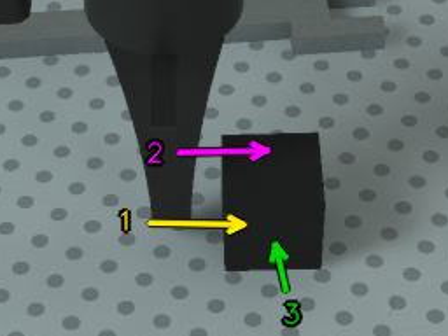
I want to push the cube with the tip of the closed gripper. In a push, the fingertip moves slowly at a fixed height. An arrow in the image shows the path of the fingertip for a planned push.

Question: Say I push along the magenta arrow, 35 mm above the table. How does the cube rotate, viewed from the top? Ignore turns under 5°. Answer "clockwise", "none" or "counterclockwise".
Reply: clockwise
